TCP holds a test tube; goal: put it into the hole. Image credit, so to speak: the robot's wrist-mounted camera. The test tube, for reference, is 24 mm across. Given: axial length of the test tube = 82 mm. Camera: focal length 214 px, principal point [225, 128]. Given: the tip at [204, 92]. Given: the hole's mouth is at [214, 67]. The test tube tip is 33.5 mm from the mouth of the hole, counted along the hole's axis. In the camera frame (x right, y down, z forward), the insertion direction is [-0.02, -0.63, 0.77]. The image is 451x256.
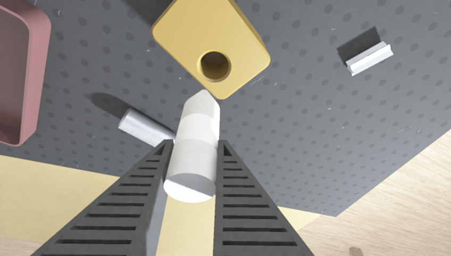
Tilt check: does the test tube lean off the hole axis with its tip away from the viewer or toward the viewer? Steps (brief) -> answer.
Tip at [204, 92]
50 mm back along its center line: [197, 140]
If it were straight, that would be at [199, 137]
The difference has a component of 2.6 px away from the viewer
At about 1.3 px/mm, that's 2.6 / 1.3 = 2.0 mm
Its back end leans asin(2.0 / 50) = 2° that way, so its tip points toward the viewer
Answer: Toward
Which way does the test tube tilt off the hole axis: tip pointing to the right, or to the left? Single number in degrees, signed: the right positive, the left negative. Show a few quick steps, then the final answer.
Tip at [204, 92]
50 mm back along its center line: [197, 140]
If it were straight, that would be at [199, 137]
The difference has a component of 1.8 px to the left
At about 1.77 px/mm, that's 1.8 / 1.77 = 1.0 mm
Its back end leans asin(1.0 / 50) = 1° that way, so its tip points to the right
Answer: +1
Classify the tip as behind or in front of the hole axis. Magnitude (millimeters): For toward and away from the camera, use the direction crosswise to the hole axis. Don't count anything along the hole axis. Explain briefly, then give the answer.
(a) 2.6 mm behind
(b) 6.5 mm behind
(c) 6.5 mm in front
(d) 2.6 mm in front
Tip at [204, 92], hole at [214, 67]
Gap along the axis ≈ 33.5 mm
Pushed straight in, it lands at [206, 73]
Its miss has a component of 7.1 px away from the viewer
Scale that way ≈ 1.1 px/mm
Offset = 7.1 / 1.1 = 6.5 mm
Answer: b
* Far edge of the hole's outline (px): [212, 80]
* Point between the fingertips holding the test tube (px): [196, 147]
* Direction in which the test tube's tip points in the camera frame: [0.01, -0.66, 0.75]
